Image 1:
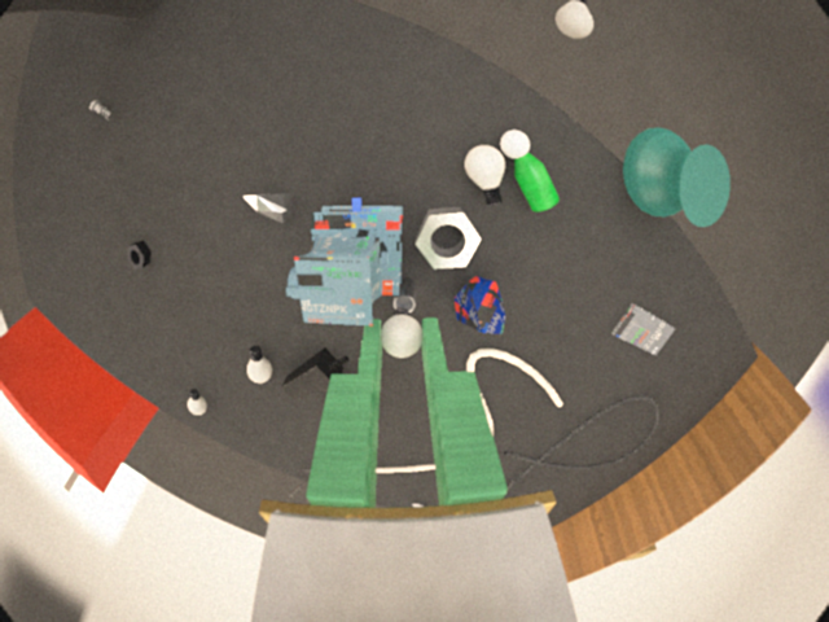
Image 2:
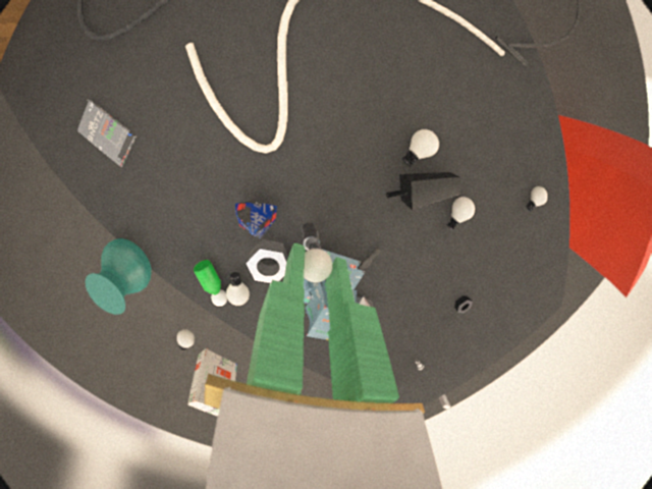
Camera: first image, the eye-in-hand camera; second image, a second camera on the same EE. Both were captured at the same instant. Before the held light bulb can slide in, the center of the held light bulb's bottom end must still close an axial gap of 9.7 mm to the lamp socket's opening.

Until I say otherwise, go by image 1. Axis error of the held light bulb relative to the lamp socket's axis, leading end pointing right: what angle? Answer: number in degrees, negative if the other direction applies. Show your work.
Leading end at (401, 313)
30 mm back along its center line: (401, 338)
If it were straight, that would be at (397, 339)
The difference has a component of 4.0 px right
At about 1.64 px/mm, that's 4.0 / 1.64 = 2.4 mm
Its back end leans asin(2.4 / 30) = 5° that way, so its leading end points left
Answer: -5
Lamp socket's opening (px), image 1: (404, 304)
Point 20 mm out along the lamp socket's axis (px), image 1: (402, 319)
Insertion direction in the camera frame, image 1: [0.04, -0.51, 0.86]
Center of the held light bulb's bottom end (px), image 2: (315, 247)
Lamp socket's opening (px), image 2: (311, 243)
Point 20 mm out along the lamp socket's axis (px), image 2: (313, 255)
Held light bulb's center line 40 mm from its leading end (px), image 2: (315, 275)
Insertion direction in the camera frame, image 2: [-0.13, -0.51, 0.85]
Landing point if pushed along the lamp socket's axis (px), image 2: (314, 242)
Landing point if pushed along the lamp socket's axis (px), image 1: (402, 306)
